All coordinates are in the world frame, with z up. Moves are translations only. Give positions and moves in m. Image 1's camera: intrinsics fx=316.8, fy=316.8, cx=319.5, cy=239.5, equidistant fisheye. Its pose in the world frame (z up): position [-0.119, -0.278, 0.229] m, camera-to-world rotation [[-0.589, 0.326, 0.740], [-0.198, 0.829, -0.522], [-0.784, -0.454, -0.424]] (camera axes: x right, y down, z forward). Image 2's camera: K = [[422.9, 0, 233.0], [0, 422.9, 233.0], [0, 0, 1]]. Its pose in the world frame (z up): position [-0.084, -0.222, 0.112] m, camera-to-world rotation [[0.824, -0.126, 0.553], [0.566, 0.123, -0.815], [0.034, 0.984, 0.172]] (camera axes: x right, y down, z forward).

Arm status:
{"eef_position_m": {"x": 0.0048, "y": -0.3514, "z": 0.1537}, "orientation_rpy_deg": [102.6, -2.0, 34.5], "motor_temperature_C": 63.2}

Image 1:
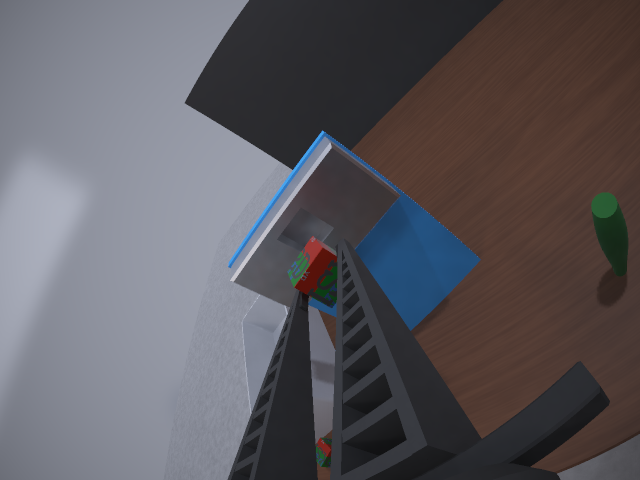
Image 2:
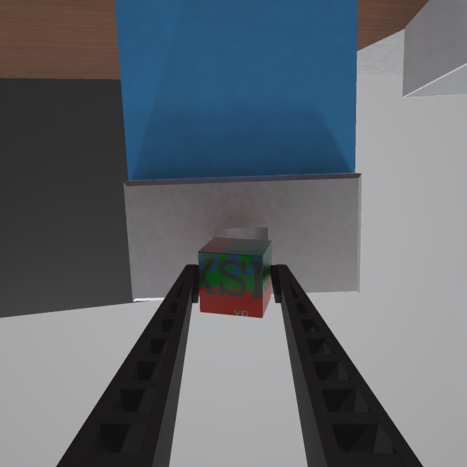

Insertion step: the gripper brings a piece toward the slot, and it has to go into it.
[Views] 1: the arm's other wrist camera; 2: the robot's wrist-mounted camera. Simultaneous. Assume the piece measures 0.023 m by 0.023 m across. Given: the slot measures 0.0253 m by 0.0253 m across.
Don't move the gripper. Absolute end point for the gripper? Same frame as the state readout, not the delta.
{"x": 0.0048, "y": -0.3514, "z": 0.1537}
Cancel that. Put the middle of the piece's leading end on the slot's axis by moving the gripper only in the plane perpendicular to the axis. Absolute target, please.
{"x": 0.0048, "y": -0.3514, "z": 0.1561}
